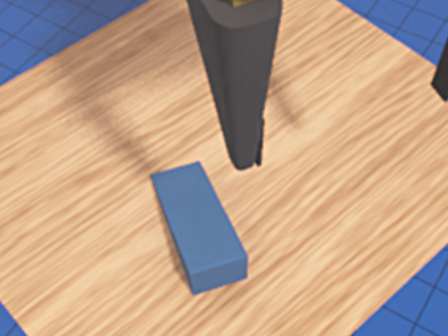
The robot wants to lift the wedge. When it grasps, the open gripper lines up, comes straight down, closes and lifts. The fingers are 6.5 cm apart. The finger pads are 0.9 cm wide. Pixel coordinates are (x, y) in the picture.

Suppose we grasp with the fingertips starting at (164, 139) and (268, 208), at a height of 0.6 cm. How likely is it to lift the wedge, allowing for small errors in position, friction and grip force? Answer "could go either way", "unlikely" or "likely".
unlikely
